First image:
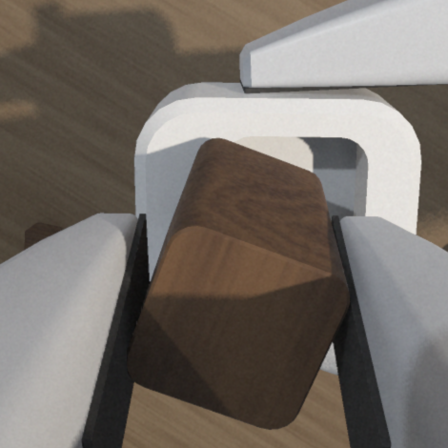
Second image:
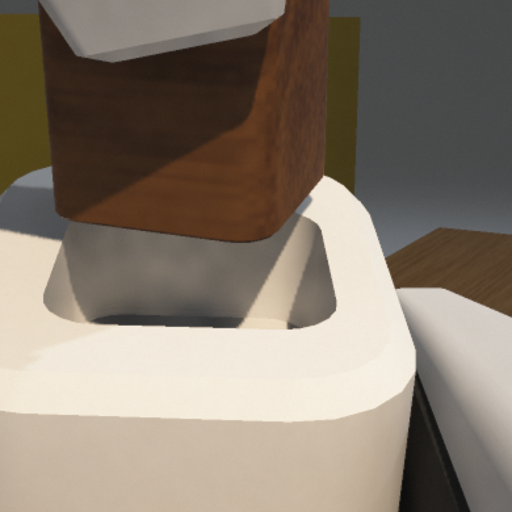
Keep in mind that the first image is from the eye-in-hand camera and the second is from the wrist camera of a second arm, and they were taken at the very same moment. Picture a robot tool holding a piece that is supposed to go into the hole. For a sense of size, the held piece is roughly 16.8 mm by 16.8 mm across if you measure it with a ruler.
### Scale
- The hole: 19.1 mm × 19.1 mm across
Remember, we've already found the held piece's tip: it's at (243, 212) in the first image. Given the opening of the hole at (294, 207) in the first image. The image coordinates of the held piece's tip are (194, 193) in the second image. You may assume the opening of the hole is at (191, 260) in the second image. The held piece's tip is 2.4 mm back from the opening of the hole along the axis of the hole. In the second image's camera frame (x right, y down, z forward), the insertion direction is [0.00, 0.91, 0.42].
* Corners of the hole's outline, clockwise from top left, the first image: (222, 135), (370, 137), (362, 274), (221, 273)
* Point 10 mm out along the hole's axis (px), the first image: (300, 232)
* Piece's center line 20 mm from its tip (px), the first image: (238, 279)
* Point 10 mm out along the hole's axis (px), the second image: (193, 123)
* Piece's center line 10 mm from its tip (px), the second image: (191, 61)
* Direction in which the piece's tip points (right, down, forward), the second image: [0.03, 0.92, 0.39]
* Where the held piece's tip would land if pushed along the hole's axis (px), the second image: (193, 222)
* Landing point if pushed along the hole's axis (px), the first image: (243, 206)
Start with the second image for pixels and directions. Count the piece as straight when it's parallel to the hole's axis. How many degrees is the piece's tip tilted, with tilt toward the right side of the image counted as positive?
2°
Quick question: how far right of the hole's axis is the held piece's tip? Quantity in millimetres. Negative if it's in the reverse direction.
0.1
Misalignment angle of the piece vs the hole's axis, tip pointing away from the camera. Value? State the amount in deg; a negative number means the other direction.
-2
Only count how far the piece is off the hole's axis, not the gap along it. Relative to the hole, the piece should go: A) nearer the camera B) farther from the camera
A
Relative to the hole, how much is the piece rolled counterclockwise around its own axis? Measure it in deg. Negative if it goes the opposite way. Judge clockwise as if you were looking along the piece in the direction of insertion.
-20
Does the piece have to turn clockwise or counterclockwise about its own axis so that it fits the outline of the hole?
Counterclockwise
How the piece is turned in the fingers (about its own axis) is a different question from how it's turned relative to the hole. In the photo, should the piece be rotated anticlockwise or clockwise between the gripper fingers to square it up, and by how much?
It should be rotated 20° anticlockwise between the fingers.
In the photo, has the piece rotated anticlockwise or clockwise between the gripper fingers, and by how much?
It has rotated 20° clockwise between the fingers.
